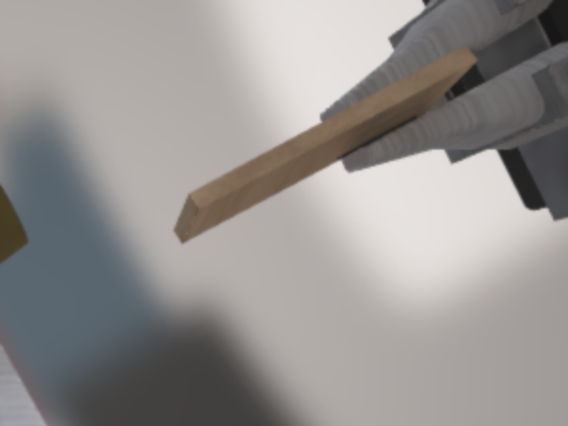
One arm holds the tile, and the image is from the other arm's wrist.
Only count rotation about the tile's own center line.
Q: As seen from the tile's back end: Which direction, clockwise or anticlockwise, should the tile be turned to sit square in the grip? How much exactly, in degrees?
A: Anticlockwise, 15°
